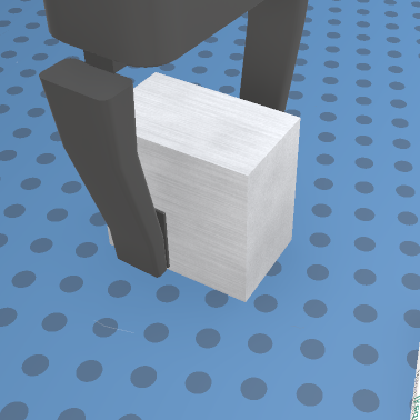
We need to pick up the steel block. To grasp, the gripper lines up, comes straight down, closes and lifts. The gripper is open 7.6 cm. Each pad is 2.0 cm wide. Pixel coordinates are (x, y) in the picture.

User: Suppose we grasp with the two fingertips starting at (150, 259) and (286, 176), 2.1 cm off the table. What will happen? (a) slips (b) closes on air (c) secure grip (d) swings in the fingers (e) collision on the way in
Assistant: d
